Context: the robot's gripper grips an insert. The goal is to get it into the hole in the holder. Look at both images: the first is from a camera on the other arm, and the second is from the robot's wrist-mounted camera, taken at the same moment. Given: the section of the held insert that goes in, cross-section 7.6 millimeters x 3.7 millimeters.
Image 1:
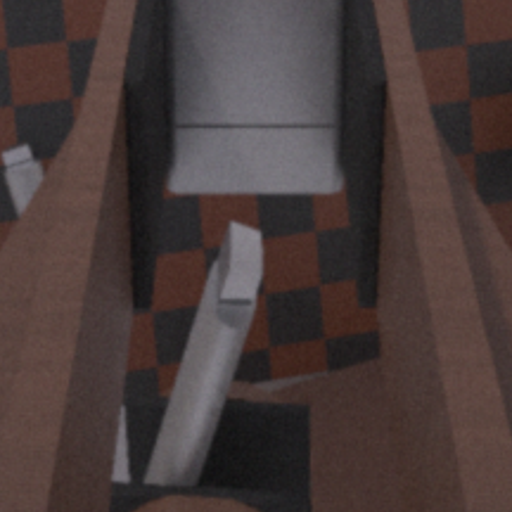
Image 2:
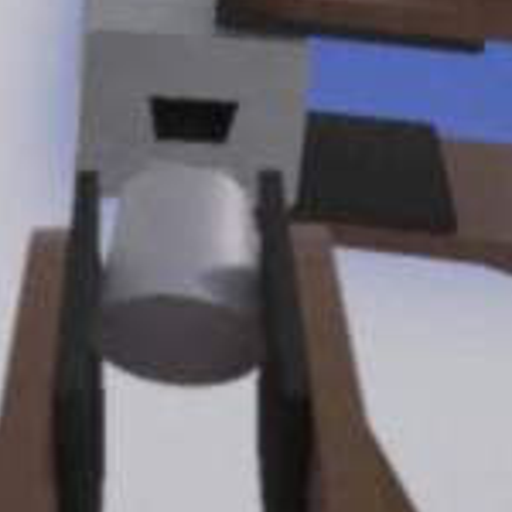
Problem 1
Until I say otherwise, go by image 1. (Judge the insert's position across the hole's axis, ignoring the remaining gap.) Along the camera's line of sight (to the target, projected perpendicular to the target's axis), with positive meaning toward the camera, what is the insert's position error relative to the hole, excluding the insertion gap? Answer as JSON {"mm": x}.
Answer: {"mm": -1.3}
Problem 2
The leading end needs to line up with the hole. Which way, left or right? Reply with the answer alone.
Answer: right
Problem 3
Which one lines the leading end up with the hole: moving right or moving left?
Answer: right
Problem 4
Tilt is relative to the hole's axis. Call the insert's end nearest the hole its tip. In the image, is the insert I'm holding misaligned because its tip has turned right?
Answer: Yes
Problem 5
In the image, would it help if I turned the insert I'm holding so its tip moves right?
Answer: No
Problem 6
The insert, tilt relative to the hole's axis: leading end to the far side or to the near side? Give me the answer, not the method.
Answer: near side
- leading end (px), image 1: (246, 247)
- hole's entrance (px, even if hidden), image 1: (254, 131)
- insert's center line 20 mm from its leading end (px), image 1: (201, 384)
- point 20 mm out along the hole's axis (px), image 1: (254, 295)
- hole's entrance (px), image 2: (192, 120)
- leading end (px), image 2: (187, 184)
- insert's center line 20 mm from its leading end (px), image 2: (183, 240)
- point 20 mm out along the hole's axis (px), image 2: (205, 223)
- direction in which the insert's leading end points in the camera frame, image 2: [0.05, -0.03, 1.00]
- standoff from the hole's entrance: 14.9 mm
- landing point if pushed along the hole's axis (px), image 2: (179, 110)
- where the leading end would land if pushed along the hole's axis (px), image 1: (245, 124)
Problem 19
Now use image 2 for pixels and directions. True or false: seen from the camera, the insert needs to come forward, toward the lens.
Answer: False
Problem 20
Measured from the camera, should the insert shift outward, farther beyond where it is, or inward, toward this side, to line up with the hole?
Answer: Outward
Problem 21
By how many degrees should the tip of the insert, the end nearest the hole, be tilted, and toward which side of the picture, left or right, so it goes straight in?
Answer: 2.0° to the left
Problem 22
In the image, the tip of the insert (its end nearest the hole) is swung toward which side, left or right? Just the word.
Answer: right
